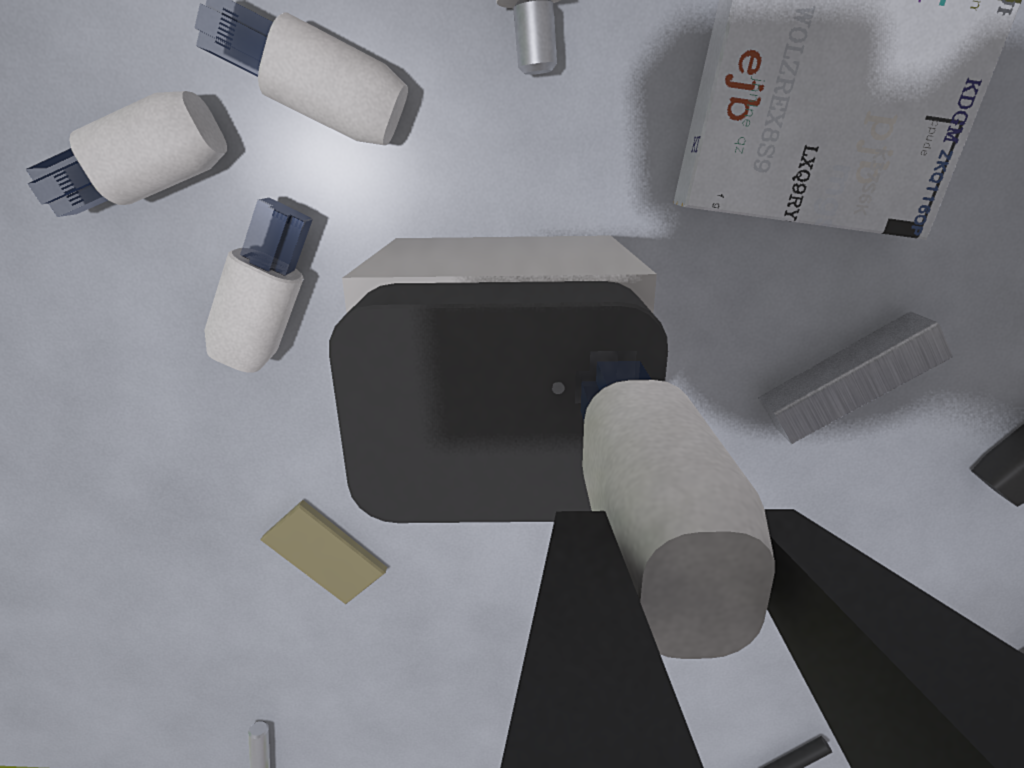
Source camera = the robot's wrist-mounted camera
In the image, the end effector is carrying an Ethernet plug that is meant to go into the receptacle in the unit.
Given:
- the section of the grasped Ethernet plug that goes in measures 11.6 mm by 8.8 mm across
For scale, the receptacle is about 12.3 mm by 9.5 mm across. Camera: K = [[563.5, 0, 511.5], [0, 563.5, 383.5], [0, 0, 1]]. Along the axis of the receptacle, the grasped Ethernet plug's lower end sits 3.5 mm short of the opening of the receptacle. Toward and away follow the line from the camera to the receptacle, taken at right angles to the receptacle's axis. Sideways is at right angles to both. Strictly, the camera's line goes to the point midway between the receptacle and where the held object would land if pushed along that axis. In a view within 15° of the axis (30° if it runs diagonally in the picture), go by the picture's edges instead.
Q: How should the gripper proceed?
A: It's lined up and straight, so guide it straight in.
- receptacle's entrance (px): x=611, y=386
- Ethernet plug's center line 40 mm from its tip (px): x=692, y=570
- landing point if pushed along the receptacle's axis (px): x=612, y=386
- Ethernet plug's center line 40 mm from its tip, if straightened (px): x=690, y=570
